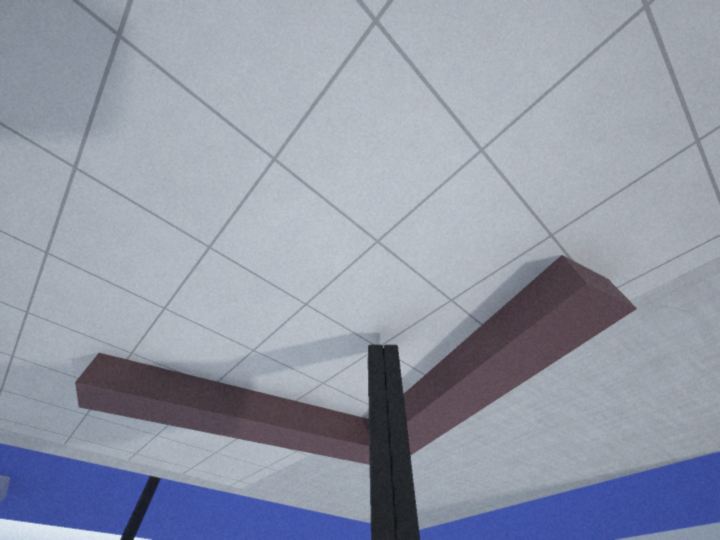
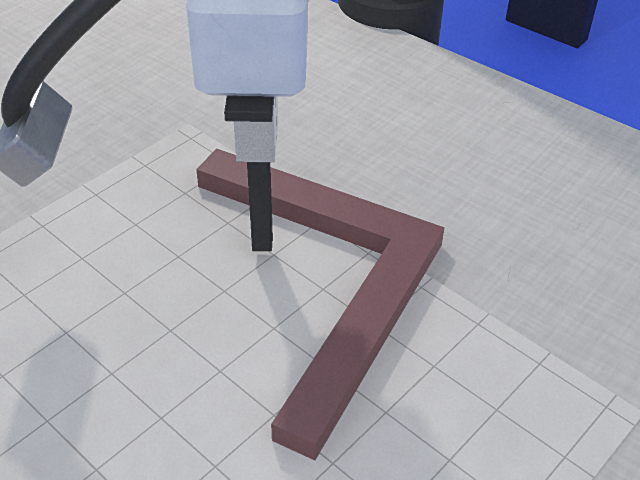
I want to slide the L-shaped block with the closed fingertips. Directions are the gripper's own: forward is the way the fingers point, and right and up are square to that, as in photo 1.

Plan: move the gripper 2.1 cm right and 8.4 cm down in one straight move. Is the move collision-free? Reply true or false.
false
